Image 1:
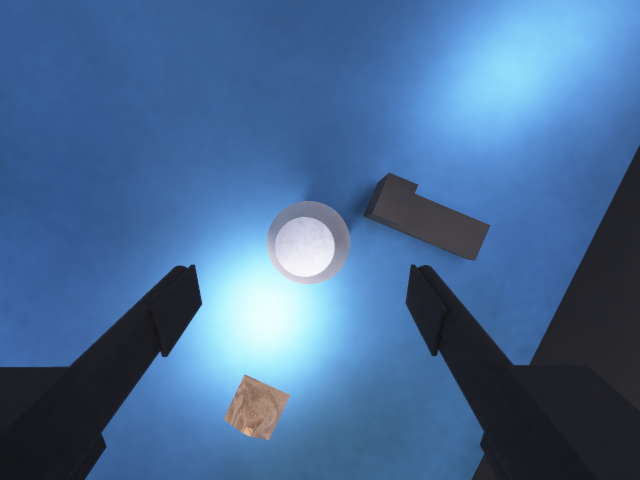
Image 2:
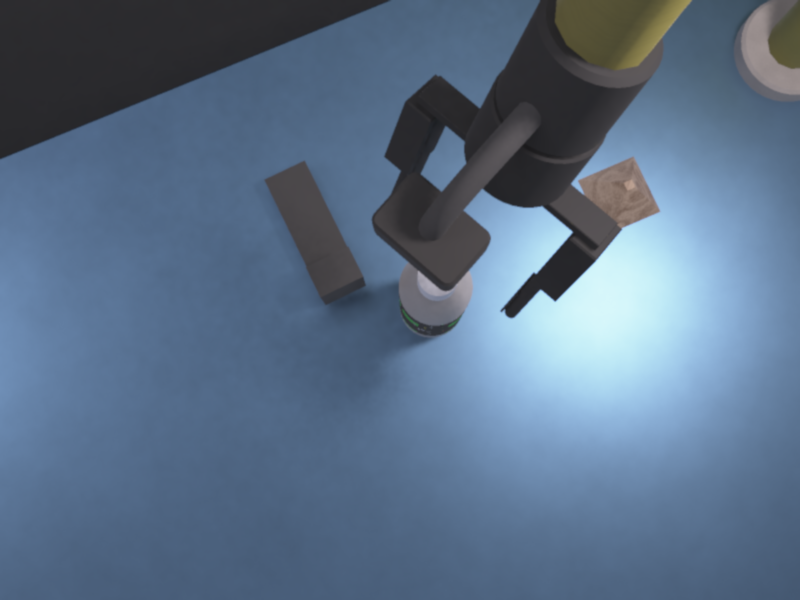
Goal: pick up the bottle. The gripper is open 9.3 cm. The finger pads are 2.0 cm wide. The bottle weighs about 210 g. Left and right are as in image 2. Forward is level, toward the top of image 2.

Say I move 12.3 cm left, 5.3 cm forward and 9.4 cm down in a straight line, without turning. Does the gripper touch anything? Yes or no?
Yes
